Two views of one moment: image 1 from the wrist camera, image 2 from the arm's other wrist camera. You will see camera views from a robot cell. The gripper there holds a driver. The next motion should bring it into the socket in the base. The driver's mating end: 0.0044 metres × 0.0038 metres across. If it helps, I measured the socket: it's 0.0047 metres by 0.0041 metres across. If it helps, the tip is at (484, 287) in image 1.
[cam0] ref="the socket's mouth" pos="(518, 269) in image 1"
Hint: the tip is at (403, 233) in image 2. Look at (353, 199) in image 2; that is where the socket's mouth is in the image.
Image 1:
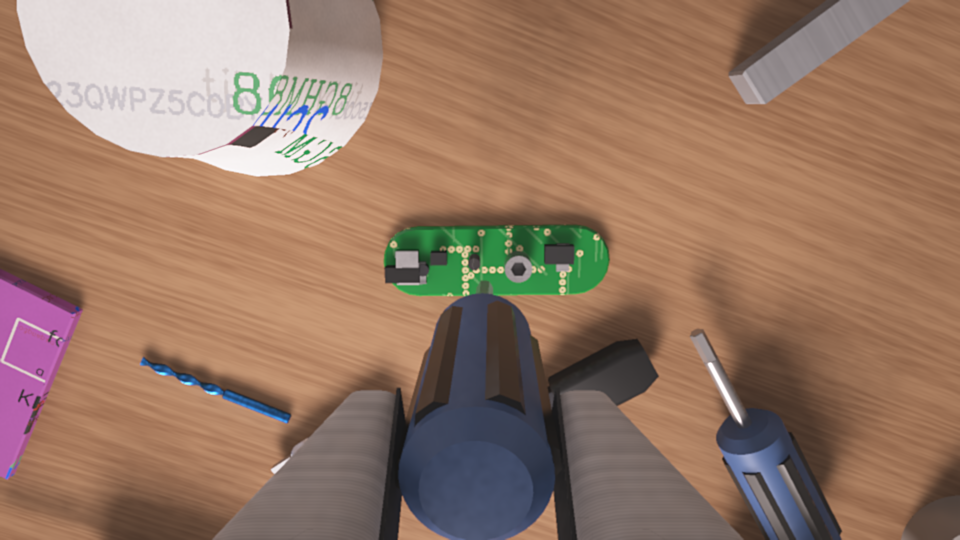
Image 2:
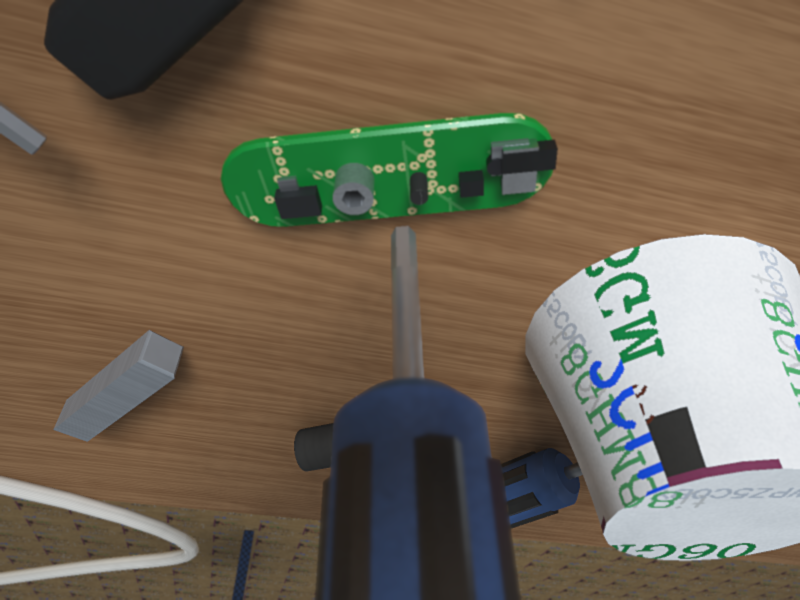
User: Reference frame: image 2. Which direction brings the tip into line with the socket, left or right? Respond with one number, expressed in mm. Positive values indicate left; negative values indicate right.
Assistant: 9.5
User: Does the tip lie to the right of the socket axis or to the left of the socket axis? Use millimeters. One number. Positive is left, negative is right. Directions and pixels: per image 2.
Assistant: -9.5
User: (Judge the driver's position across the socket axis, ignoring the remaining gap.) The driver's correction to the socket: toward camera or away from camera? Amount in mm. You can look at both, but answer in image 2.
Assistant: Away from camera, 3.0 mm.
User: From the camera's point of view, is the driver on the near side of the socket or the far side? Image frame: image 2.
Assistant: The near side.
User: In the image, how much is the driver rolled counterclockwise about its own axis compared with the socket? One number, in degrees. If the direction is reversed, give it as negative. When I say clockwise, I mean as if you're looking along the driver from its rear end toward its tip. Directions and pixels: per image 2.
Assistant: -1
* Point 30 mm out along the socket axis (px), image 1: (526, 302)
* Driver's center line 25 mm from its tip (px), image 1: (483, 318)
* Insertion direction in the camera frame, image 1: [0.01, -0.26, 0.96]
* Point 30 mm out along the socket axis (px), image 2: (343, 316)
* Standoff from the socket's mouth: 12.9 mm
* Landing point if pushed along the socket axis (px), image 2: (402, 188)
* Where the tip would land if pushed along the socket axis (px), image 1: (484, 274)
